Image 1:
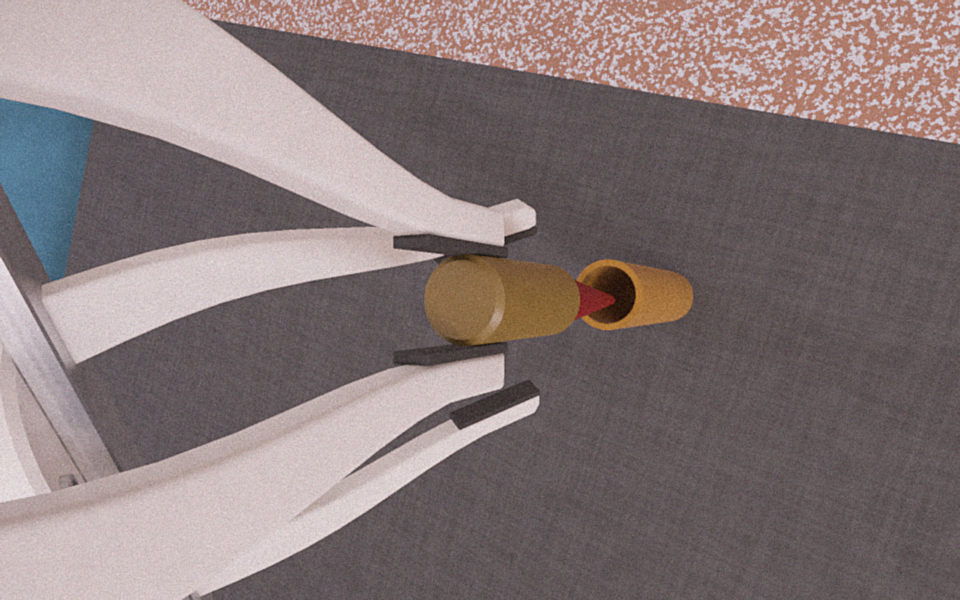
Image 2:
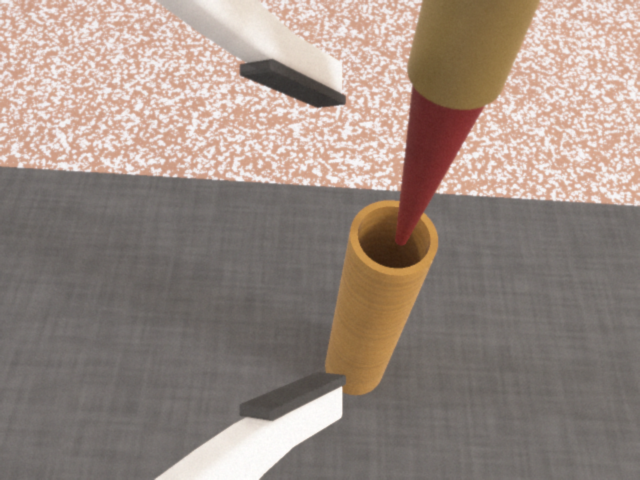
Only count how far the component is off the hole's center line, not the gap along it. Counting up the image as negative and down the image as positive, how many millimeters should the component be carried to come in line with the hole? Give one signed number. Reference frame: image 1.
-1.3 mm

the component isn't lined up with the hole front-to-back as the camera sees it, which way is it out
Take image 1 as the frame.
forward, toward the camera

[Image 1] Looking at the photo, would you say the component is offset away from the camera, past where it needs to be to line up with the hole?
No

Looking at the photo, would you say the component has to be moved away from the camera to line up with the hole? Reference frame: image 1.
Yes
